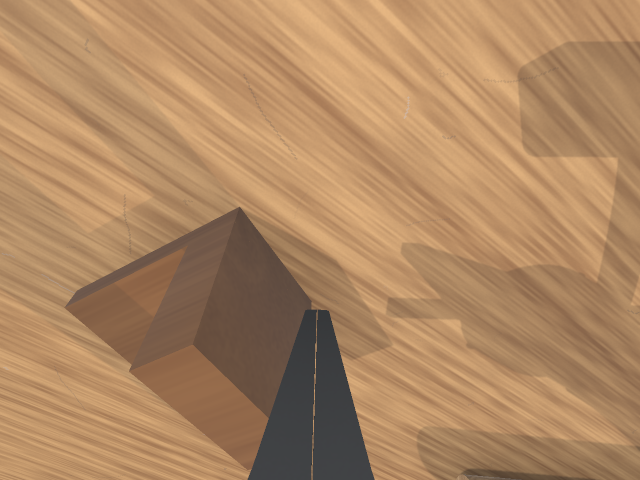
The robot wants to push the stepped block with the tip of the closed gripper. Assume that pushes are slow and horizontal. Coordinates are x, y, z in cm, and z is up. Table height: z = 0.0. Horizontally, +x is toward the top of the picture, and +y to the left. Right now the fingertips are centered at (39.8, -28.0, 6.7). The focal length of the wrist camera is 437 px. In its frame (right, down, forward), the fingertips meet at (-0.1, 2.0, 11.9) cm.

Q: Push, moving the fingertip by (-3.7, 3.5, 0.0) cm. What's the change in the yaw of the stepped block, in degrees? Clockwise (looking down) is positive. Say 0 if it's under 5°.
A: 0

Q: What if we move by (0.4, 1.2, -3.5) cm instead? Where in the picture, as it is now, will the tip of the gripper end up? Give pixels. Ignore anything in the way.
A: (283, 231)

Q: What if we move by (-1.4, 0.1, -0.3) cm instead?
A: (313, 342)

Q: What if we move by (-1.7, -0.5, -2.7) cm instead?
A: (333, 296)

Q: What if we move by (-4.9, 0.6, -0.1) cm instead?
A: (301, 418)

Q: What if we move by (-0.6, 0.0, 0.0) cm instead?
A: (317, 329)

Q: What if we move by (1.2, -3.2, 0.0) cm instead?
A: (440, 280)
